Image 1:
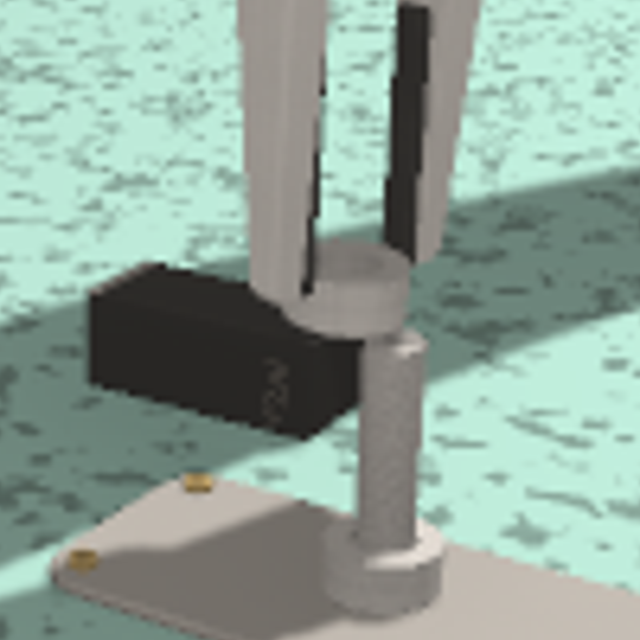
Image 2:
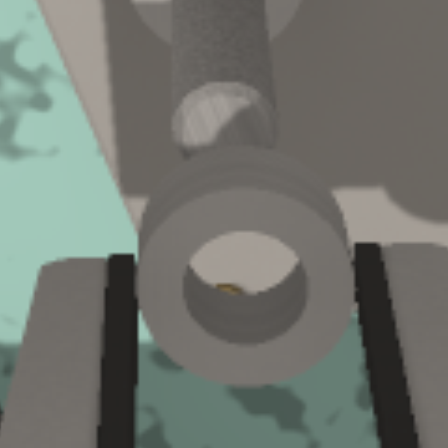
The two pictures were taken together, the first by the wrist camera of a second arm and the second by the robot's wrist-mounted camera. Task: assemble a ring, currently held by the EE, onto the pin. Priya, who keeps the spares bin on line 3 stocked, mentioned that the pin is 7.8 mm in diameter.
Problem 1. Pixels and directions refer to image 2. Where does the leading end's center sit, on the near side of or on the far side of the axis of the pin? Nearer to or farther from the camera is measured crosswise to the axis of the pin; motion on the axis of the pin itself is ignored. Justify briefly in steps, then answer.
Image 2: leading end at [242, 239], pin at [226, 134]
Image 1: leading end at [343, 313], pin at [396, 336]
Let g be the gap along the axis, d the offset away from image 2's camera, and s the offset to the right in image 2
s ≈ 0.7 mm
In image 2 it looks 7.6 mm out along the axis: 0.49 g + 0.87 d = 7.6
In image 1 it looks 2.5 mm out along the axis: 0.93 g + 0.25 d - 0.26 s = 2.5
Solving: g = 0.6 mm, d = 8.4 mm
So: far side
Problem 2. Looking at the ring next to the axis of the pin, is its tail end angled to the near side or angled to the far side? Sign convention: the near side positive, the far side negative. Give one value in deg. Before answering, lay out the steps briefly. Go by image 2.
Leading end at [242, 239]
10 mm back along its center line: [247, 312]
If it were straight, that would be at [247, 320]
The difference has a component of 7.8 px to the near side
At about 12.67 px/mm, that's 7.8 / 12.67 = 0.6 mm
Its tail end leans asin(0.6 / 10) = 3° that way, so its leading end points to the far side
So: 3
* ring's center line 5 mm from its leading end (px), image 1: [347, 275]
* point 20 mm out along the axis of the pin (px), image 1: [405, 178]
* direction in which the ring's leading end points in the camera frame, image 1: [-0.12, 0.91, 0.39]
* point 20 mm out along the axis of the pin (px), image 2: [235, 293]
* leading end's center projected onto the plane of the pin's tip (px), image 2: [242, 235]
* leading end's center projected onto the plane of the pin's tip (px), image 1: [343, 318]
